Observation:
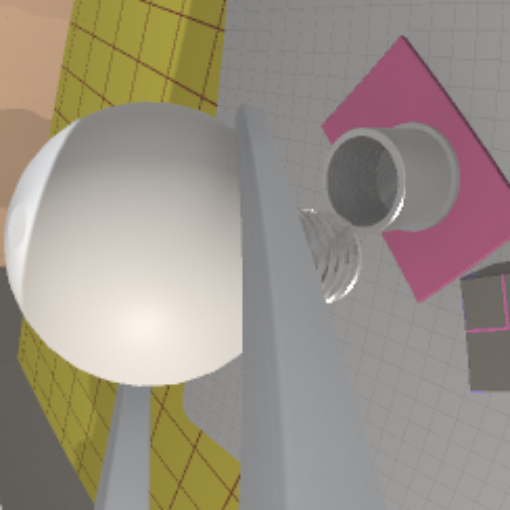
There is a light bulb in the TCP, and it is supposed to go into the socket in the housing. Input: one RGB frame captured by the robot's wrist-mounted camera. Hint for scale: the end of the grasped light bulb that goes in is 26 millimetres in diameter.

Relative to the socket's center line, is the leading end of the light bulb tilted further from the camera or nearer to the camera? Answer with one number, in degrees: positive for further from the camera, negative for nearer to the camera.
5

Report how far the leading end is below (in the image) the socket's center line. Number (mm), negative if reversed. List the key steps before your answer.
Leading end at (327, 258), socket at (360, 181)
Gap along the axis ≈ 17.1 mm
Pushed straight in, it lands at (364, 250)
Its miss has a component of 68.5 px toward the bottom of the picture
Scale that way ≈ 3.34 px/mm
Offset = 68.5 / 3.34 = 20.5 mm
=> 20.5

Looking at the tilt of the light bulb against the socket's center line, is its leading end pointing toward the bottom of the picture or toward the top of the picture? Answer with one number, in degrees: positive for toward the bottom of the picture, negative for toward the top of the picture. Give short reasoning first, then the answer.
Leading end at (327, 258)
50 mm back along its center line: (186, 248)
If it were straight, that would be at (174, 284)
The difference has a component of 36.3 px toward the top of the picture
At about 4.49 px/mm, that's 36.3 / 4.49 = 8.1 mm
Its back end leans asin(8.1 / 50) = 9° that way, so its leading end points toward the bottom of the picture
=> 9
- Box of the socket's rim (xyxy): [326, 135, 397, 227]
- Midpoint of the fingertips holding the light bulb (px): (190, 210)
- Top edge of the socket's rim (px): (354, 137)
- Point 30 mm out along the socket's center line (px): (289, 187)
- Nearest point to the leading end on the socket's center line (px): (322, 184)
